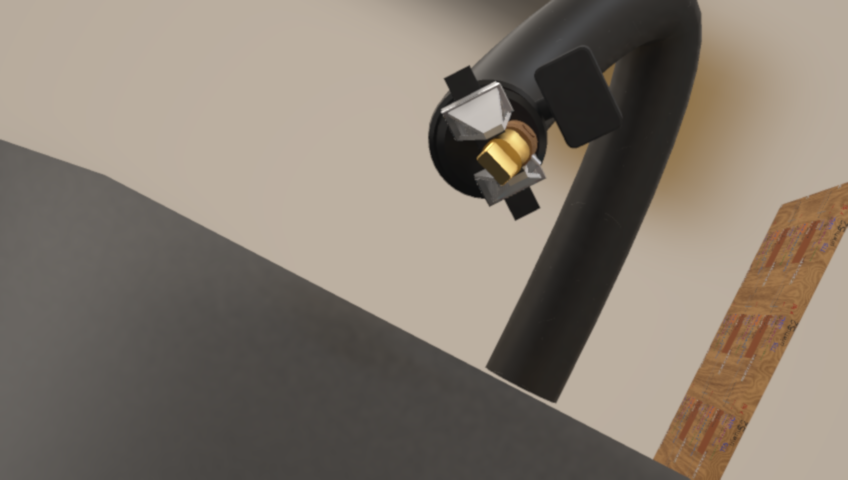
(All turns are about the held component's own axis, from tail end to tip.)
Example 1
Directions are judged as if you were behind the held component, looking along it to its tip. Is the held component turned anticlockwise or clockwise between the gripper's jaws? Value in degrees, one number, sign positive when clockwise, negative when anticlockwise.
17
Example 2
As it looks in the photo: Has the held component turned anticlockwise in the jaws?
Yes
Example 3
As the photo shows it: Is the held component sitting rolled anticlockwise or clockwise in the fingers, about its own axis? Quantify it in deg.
Anticlockwise, 17°
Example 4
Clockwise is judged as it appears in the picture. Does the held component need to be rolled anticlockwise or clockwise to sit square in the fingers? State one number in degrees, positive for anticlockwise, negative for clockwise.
-17
